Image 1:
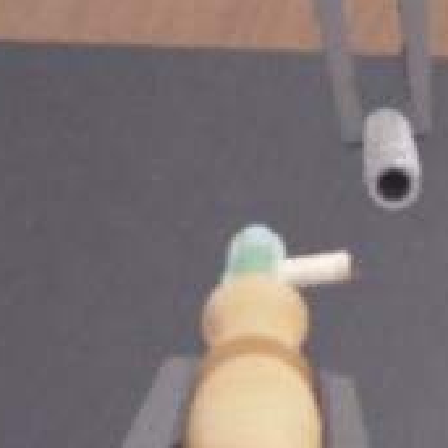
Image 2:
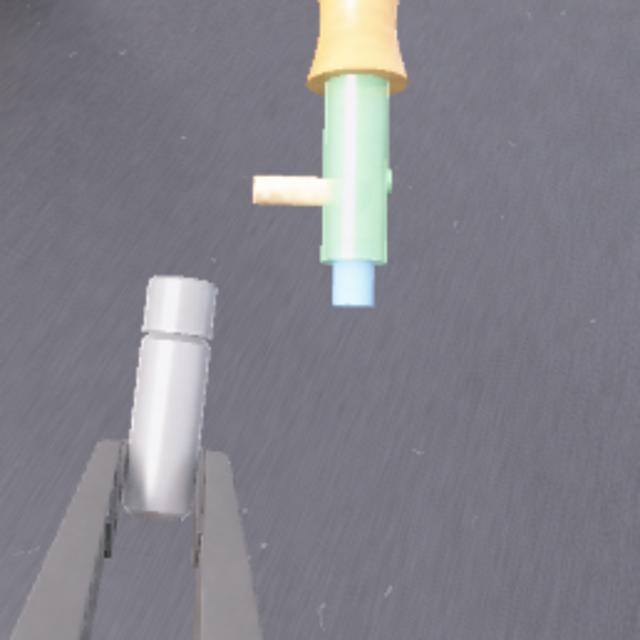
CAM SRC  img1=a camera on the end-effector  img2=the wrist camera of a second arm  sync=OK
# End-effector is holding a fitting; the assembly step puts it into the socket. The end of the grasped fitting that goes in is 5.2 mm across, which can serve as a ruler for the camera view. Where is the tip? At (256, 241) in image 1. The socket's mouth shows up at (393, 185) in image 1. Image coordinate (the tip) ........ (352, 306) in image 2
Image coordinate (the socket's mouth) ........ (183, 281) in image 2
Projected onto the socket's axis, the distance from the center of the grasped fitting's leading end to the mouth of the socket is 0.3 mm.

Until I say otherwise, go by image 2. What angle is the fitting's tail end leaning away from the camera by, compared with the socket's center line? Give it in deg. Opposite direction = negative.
-2.8
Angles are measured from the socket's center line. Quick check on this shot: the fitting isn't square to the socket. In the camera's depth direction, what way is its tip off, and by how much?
Away from the camera, 2.8°
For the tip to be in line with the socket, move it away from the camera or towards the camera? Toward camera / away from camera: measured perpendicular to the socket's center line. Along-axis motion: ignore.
Towards
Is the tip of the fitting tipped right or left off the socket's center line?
Right
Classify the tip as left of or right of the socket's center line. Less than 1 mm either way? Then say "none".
Right
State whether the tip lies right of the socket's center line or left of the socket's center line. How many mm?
21.5 mm right
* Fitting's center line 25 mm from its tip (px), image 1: (255, 308)
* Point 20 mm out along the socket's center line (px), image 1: (400, 237)
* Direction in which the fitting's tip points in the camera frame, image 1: [-0.03, -0.32, 0.95]
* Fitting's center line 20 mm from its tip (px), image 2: (355, 154)
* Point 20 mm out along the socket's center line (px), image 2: (201, 124)
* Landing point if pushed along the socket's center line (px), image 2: (352, 308)
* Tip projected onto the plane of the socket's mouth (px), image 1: (257, 240)
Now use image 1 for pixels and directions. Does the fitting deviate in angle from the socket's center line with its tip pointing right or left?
Left
